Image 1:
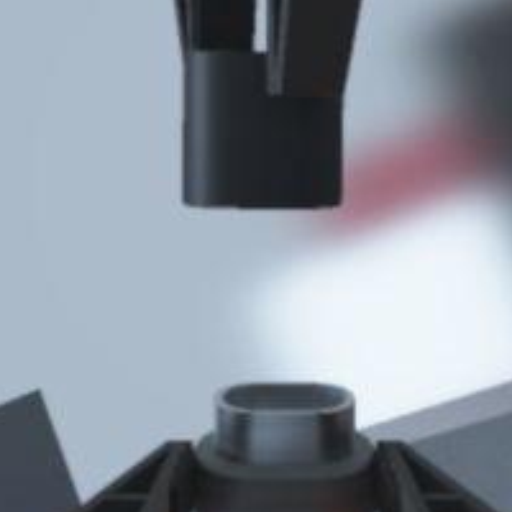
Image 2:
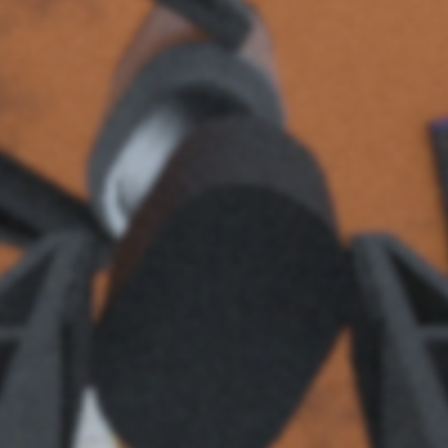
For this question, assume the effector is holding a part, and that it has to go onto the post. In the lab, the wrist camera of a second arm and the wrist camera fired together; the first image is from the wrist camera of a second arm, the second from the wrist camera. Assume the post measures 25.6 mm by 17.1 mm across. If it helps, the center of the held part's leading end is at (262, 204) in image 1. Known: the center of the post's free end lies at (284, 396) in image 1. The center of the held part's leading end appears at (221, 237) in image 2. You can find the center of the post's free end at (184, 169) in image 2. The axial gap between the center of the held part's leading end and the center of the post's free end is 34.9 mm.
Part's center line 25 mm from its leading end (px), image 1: (263, 67)
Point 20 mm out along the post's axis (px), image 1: (284, 287)
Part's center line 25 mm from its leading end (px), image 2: (221, 322)
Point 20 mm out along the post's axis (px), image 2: (181, 213)
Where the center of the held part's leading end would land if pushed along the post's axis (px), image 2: (219, 156)
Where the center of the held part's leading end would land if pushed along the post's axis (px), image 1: (262, 390)

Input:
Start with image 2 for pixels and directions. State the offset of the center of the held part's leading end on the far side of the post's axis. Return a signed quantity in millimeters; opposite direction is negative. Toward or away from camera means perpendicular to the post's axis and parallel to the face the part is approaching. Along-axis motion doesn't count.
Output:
-2

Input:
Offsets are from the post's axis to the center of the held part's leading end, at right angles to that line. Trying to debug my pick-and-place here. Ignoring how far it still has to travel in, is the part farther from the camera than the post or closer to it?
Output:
Closer

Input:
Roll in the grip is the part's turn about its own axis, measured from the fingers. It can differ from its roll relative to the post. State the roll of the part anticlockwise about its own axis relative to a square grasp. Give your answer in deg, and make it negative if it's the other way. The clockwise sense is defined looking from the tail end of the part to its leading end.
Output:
-32

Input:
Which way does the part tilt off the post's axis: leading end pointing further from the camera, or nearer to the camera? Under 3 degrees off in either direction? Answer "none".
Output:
none

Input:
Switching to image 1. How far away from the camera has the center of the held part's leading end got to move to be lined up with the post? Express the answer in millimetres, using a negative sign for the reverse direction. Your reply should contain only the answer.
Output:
-3

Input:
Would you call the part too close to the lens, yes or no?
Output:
No

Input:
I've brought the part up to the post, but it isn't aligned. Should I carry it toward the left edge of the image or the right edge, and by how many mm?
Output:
The right edge, 4 mm
